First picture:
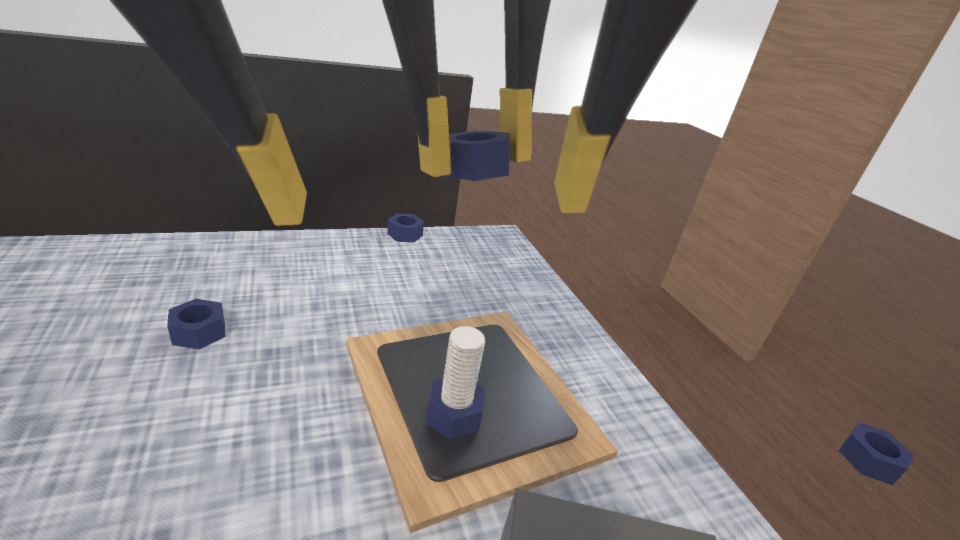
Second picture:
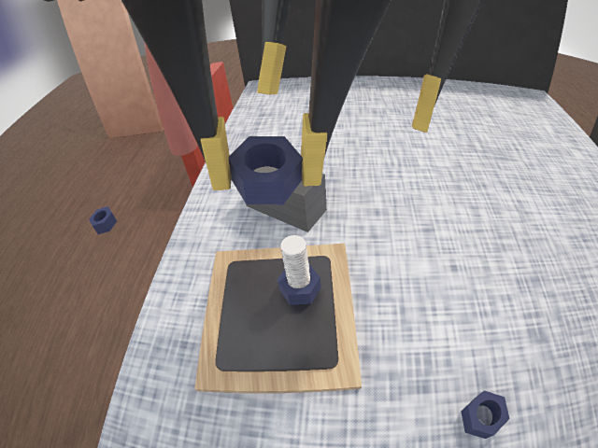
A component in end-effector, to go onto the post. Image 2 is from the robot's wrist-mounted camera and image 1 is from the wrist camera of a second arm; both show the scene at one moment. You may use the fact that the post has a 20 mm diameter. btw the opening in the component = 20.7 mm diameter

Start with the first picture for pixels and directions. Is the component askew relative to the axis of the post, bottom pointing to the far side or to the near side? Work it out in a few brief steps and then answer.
Bottom at (477, 171)
10 mm back along its center line: (476, 151)
If it were straight, that would be at (480, 152)
The difference has a component of 0.5 px to the far side
At about 0.62 px/mm, that's 0.5 / 0.62 = 0.8 mm
Its top leans asin(0.8 / 10) = 5° that way, so its bottom points to the near side
Answer: near side

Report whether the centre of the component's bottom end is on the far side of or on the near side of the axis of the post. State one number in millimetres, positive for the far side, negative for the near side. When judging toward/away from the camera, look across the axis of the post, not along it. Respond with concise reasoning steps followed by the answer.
The first picture: bottom at (477, 171), post at (467, 336)
The second picture: bottom at (266, 180), post at (293, 244)
Let g be the gap along the axis, d the offset away from the first picture's camera, and s the offset to the right in the first picture
s ≈ -8.6 mm
In the first picture it looks 81.8 mm out along the axis: 0.78 g + 0.63 d + 0.01 s = 81.8
In the second picture it looks 35.0 mm out along the axis: 0.66 g - 0.61 d + 0.44 s = 35.0
Solving: g = 83.4 mm, d = 26.7 mm
Answer: 26.7

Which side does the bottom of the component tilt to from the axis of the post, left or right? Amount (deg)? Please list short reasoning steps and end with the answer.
Bottom at (477, 171)
10 mm back along its center line: (476, 151)
If it were straight, that would be at (480, 152)
The difference has a component of 3.8 px left
At about 2.03 px/mm, that's 3.8 / 2.03 = 1.9 mm
Its top leans asin(1.9 / 10) = 11° that way, so its bottom points right
Answer: 11° right
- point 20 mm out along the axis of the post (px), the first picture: (472, 307)
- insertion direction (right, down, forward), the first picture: [-0.15, 0.85, 0.51]
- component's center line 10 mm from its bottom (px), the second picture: (265, 167)
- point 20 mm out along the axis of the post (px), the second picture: (290, 226)
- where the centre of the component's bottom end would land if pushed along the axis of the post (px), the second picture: (285, 274)
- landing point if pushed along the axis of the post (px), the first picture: (457, 306)

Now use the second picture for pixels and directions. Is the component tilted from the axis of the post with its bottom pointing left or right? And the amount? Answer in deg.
6° left

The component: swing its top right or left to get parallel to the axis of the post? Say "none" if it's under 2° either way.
left
